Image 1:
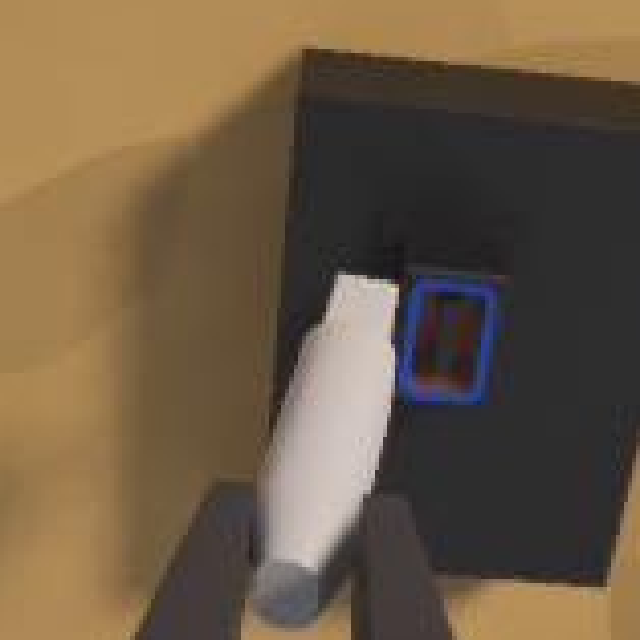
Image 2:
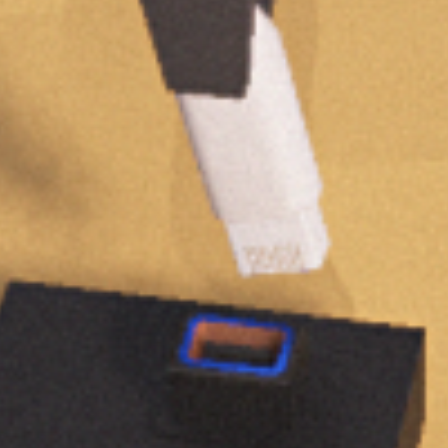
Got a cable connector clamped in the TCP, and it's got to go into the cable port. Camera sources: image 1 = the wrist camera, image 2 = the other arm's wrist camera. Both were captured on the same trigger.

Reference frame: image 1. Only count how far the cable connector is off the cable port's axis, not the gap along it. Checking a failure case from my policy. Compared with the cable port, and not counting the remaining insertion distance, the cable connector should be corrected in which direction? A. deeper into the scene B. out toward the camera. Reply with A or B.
A
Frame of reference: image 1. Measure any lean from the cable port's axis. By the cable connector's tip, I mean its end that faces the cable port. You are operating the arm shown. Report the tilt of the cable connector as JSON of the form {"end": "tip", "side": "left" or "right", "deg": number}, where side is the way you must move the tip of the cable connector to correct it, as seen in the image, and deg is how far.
{"end": "tip", "side": "left", "deg": 11}
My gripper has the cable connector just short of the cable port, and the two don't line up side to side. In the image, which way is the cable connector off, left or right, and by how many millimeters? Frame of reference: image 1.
Left, 7.8 mm
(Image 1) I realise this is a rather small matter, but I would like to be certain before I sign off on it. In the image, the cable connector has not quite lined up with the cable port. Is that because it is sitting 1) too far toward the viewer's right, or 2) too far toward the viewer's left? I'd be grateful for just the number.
2
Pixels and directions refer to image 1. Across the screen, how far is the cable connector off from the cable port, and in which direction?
7.8 mm to the left
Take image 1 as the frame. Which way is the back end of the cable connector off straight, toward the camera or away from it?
Away from the camera, by 13°.
